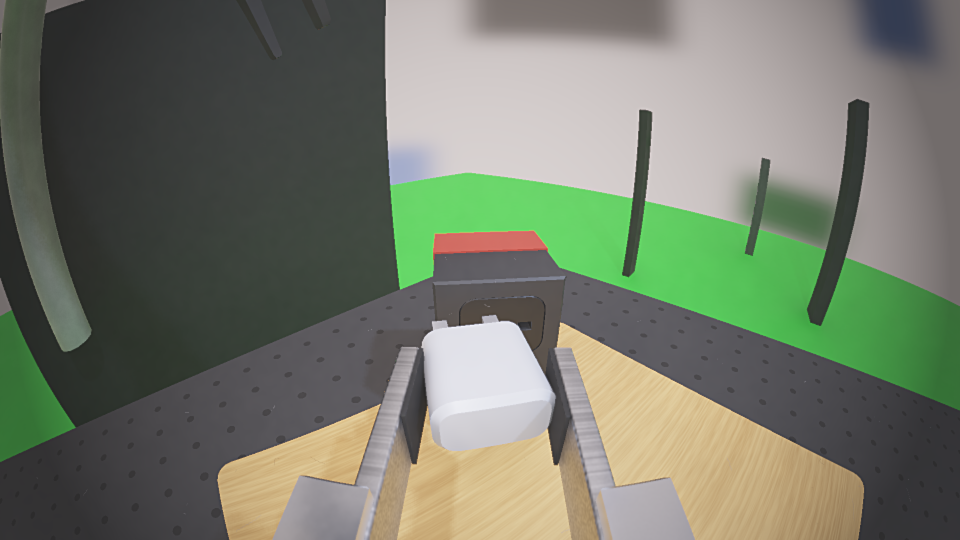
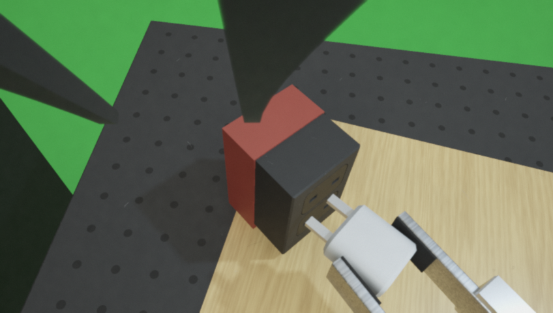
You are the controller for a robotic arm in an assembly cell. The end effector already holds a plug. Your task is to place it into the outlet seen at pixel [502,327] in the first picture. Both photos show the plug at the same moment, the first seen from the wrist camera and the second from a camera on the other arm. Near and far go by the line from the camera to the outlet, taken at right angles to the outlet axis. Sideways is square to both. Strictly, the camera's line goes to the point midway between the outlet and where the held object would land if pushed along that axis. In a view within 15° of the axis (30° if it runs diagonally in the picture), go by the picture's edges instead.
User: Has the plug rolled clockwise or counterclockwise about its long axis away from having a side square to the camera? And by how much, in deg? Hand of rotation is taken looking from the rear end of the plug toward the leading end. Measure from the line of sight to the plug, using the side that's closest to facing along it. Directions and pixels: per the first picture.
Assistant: 12.4° clockwise
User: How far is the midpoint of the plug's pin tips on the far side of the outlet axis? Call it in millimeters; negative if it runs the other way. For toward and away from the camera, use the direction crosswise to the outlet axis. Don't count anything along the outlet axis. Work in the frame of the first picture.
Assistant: -14.4
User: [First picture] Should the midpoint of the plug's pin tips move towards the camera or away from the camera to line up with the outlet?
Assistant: Away
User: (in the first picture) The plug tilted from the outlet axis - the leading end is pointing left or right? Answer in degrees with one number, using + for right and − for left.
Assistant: -6.1
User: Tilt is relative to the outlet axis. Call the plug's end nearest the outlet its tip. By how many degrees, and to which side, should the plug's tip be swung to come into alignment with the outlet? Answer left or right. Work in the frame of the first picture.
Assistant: 6.1 degrees, right
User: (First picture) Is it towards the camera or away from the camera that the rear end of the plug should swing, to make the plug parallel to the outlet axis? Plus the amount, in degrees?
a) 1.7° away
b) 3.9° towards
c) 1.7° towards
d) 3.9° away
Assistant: c
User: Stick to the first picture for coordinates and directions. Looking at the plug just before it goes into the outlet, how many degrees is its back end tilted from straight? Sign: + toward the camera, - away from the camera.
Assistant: -1.7°
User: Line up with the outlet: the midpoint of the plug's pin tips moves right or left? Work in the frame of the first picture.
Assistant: Right
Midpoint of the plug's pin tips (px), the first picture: (464,321)
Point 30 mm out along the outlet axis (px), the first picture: (513,366)
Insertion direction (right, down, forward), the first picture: [-0.09, -0.40, 0.91]
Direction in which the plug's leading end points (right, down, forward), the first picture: [-0.20, -0.41, 0.89]
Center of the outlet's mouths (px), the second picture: (324,189)
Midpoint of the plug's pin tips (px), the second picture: (318,208)
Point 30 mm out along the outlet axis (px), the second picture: (356,219)
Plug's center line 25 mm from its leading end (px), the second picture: (349,234)
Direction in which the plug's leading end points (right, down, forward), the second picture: [-0.74, -0.59, 0.33]
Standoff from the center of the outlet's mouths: 10.9 mm
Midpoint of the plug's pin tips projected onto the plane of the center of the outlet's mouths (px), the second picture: (306,197)
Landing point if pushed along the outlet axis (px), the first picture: (462,309)
